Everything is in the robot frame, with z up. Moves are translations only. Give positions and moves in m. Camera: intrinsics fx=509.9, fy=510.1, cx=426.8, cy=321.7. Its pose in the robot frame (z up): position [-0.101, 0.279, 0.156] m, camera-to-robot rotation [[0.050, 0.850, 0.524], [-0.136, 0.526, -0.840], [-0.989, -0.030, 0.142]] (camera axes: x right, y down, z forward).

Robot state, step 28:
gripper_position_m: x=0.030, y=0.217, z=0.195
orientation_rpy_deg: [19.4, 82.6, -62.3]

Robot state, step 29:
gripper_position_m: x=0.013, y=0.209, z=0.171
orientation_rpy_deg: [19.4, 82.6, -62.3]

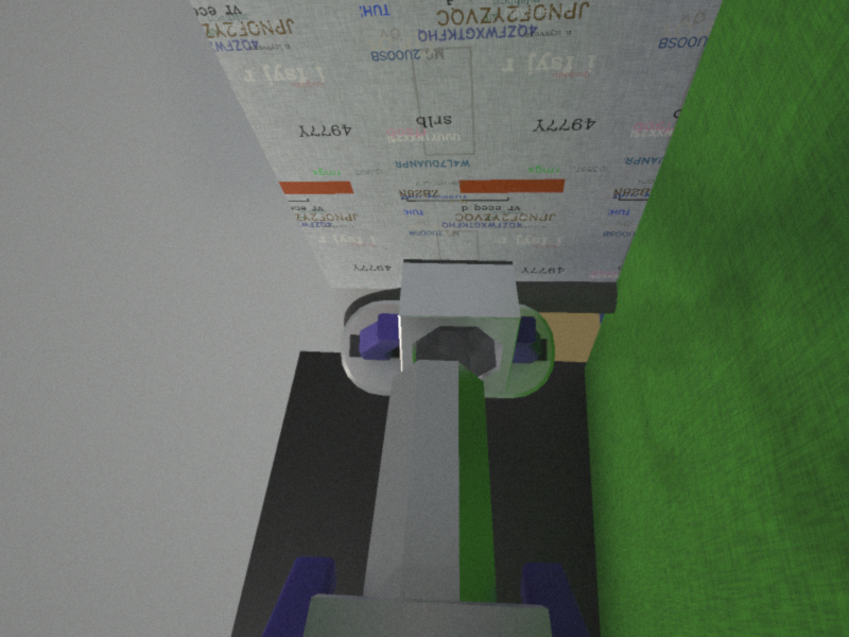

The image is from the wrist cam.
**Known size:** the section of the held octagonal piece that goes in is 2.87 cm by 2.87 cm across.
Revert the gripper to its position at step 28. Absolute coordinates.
x=0.030, y=0.217, z=0.195
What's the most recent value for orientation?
[19.4, 82.6, -62.3]
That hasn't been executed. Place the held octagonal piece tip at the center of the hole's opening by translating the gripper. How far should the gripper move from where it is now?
x=0.000, y=-0.020, z=-0.004
